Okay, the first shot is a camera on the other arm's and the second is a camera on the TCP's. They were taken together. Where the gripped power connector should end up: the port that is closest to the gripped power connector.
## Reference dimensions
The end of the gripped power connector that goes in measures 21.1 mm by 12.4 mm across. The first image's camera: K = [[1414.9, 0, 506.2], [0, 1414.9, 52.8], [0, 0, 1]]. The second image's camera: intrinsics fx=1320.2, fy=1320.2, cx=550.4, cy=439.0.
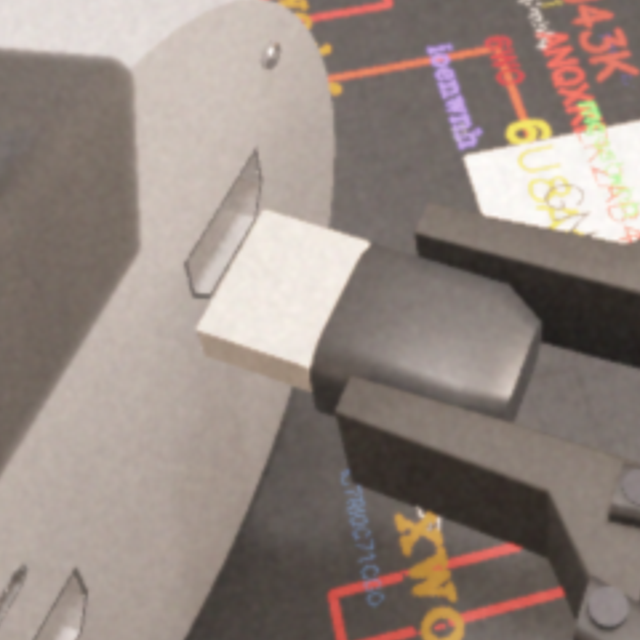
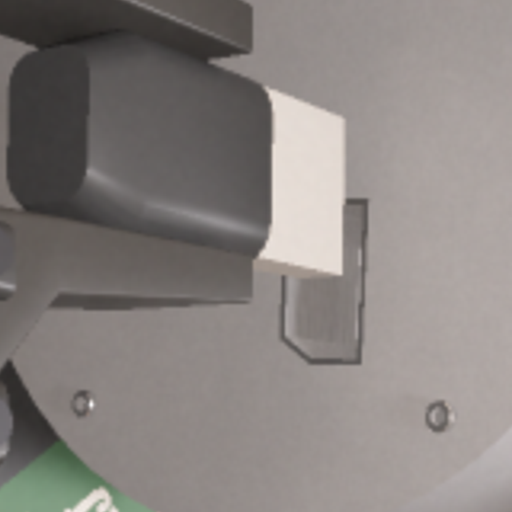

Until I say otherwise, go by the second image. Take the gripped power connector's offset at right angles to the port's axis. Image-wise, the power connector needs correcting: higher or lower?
Lower
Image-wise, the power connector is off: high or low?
High
